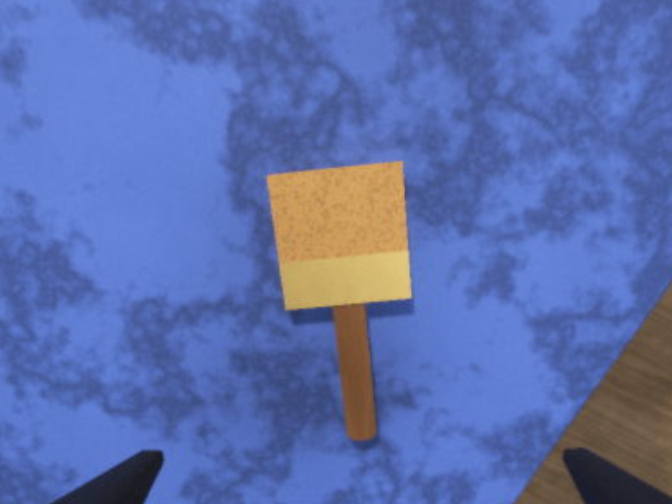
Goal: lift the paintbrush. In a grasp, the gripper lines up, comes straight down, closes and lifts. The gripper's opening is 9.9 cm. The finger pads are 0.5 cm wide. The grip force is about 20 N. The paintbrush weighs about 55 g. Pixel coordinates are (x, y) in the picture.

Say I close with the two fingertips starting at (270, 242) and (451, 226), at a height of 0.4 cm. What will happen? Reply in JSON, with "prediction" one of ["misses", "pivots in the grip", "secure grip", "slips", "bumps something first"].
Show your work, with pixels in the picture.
Way in: clear.
The fingers overlap it by 0.8 cm from their tips.
Width at the pads: 6.9 cm
Once gripped, the pads press on it head-on.
Weight: about 55 g
Center of mass: (346, 280), 2.4 cm horizontally from the middle of where it's gripped
The pads can hold that.
Answer: {"prediction": "secure grip"}
